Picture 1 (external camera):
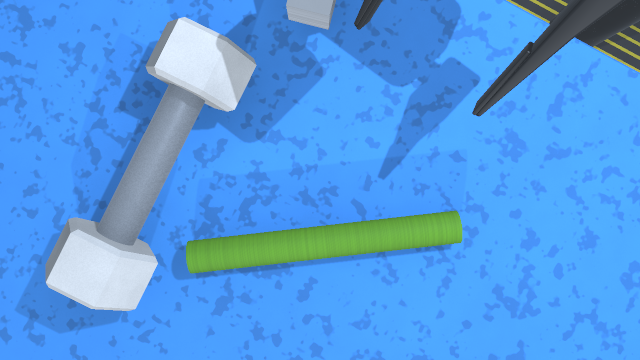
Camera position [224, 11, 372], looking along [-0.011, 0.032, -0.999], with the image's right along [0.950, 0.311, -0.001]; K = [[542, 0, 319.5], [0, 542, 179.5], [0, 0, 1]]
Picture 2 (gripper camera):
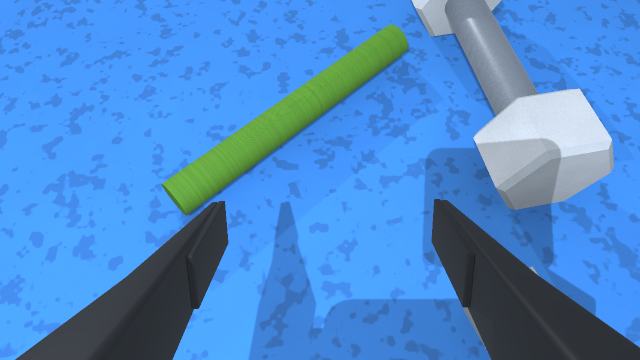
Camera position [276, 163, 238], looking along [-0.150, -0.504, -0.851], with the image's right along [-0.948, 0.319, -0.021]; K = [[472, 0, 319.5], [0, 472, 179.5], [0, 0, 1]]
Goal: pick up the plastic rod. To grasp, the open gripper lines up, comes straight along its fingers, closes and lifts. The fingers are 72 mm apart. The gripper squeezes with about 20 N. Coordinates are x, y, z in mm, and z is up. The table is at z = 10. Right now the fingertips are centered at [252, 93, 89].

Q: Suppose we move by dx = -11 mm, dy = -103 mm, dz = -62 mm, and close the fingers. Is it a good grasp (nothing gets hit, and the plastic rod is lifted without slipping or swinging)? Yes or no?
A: No
